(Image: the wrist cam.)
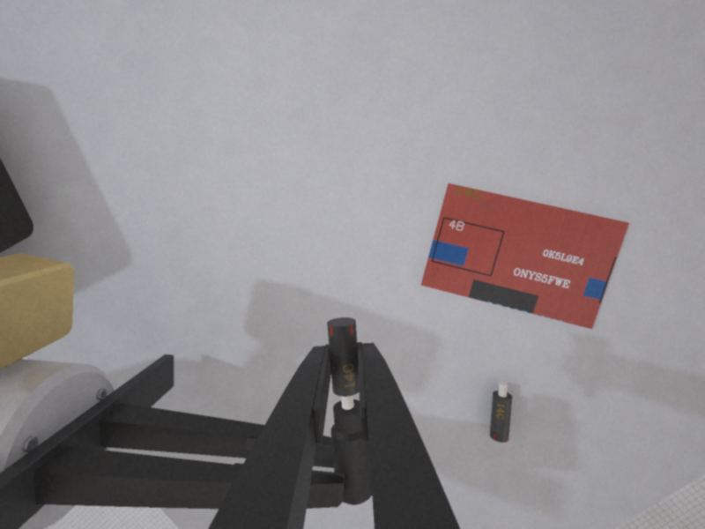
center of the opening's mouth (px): [348, 406]
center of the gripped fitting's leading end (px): [347, 406]
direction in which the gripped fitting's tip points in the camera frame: [0.07, 0.99, 0.13]
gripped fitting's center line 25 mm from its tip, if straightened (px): [342, 334]
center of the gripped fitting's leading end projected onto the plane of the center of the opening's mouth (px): [349, 424]
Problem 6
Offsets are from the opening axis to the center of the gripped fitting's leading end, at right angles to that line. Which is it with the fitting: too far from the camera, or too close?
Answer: Too close to the camera, 11 mm.
